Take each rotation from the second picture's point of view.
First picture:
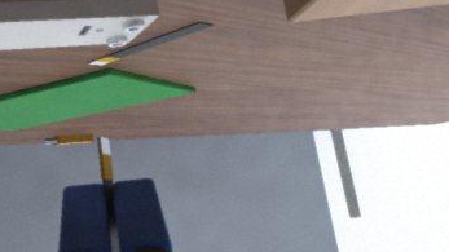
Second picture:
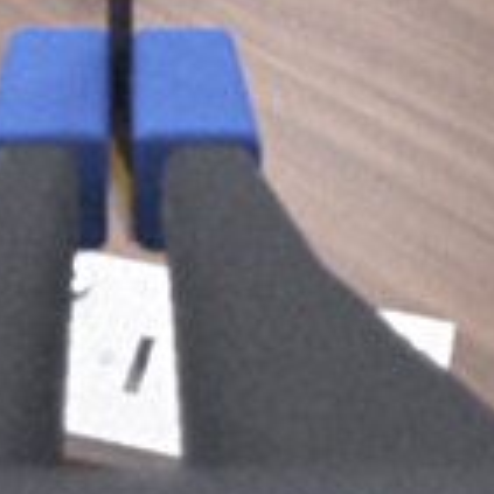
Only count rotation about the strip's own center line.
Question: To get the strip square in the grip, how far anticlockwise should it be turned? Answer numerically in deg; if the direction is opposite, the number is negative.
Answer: -16
